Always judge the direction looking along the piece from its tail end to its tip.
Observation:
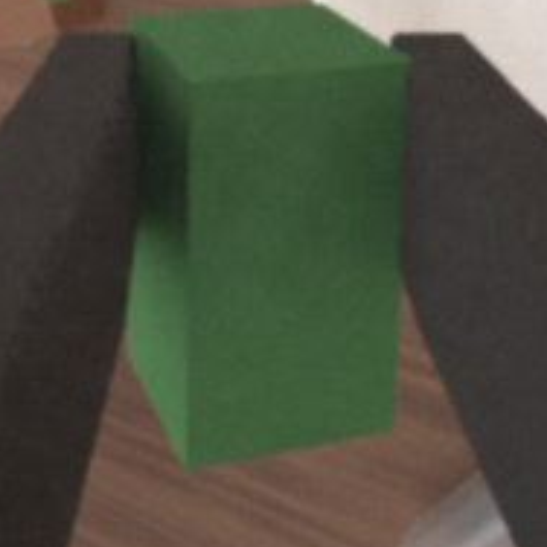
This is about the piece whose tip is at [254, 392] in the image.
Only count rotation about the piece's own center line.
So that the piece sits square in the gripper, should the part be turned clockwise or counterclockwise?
Clockwise

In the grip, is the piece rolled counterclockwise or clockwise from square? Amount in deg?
Counterclockwise, 18 degrees
